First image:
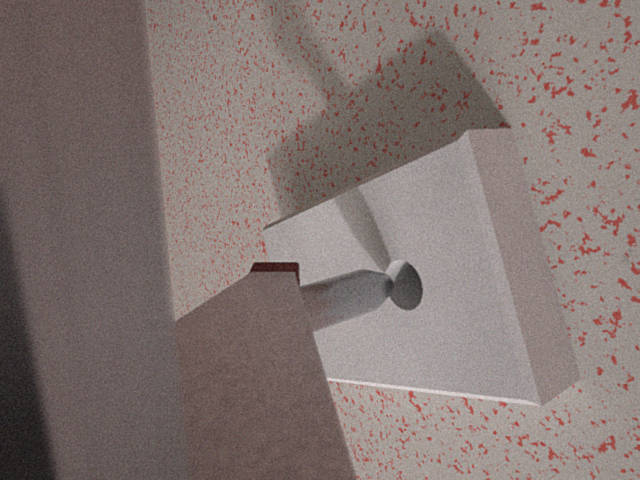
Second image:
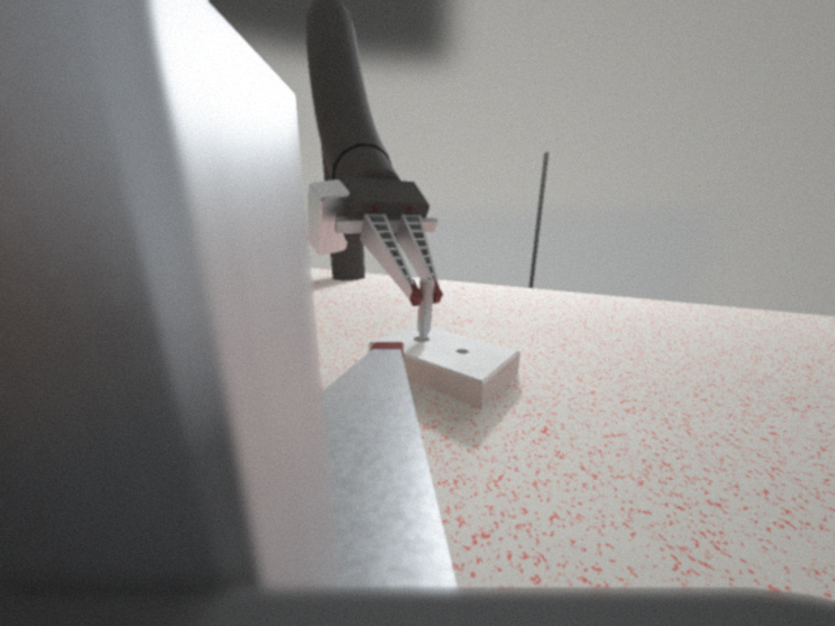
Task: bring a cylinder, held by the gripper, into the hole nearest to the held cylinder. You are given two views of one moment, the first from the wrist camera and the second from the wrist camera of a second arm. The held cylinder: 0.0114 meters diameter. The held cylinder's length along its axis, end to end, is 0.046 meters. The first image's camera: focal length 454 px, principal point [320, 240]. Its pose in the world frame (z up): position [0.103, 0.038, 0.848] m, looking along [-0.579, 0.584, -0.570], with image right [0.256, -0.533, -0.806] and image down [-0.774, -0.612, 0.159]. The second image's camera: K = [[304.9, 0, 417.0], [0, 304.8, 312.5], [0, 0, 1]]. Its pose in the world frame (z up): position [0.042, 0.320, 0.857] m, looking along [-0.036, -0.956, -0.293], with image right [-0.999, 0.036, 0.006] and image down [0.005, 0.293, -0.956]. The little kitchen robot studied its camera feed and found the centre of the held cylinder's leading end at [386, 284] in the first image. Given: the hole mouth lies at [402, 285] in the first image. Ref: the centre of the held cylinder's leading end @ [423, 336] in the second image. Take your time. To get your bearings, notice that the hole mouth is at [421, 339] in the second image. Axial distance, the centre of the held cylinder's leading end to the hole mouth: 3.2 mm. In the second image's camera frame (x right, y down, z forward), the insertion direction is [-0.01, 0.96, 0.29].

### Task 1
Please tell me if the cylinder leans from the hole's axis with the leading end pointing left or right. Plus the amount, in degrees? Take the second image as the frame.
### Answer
left, 3°
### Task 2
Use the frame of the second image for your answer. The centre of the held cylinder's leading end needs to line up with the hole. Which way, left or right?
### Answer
left
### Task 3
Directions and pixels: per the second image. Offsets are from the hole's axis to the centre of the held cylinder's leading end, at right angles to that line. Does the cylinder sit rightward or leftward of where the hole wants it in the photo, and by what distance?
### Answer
Rightward, 1.3 mm
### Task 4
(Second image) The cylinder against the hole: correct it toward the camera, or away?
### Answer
away
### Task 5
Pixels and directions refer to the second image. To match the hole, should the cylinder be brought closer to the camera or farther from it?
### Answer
Farther
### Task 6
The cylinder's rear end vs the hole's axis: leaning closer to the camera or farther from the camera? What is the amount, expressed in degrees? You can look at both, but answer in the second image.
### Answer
closer, 1°
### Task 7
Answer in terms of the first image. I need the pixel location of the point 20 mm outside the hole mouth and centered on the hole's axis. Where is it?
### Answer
[344, 303]
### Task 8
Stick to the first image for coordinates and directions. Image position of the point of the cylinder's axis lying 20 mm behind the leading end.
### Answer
[324, 303]
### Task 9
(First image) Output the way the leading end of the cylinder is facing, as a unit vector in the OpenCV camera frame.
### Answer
[0.83, -0.18, 0.53]
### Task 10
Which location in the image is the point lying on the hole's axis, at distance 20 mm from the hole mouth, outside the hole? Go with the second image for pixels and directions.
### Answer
[421, 315]
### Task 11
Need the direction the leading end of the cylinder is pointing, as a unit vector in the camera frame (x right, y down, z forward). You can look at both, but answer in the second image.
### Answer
[-0.06, 0.95, 0.31]
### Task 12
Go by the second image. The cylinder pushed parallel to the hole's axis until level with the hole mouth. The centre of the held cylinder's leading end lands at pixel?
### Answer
[423, 340]
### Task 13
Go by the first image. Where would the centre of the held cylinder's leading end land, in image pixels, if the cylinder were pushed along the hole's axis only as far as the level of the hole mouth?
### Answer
[395, 281]
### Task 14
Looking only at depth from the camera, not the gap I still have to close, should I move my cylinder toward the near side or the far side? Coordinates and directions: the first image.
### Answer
Toward the near side.
